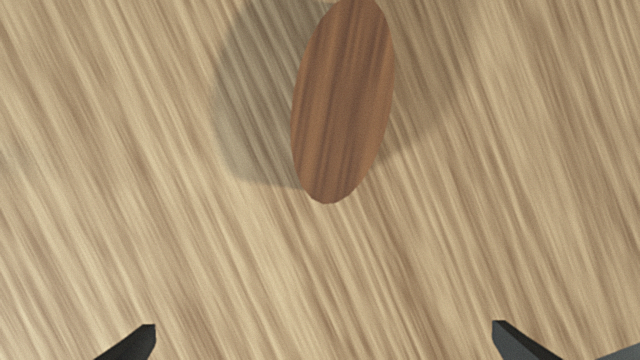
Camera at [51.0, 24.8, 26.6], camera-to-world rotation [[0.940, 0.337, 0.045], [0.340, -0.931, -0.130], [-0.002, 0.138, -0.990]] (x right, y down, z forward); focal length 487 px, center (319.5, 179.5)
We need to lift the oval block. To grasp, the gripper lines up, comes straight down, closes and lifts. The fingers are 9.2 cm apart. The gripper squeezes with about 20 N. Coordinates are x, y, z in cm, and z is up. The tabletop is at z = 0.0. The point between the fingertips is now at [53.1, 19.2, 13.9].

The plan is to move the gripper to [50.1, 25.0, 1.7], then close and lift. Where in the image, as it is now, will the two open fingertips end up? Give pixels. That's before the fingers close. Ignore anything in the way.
[214, 103] and [397, 100]

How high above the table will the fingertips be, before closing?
1.7 cm

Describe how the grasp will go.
It's held firmly, and lifts cleanly.
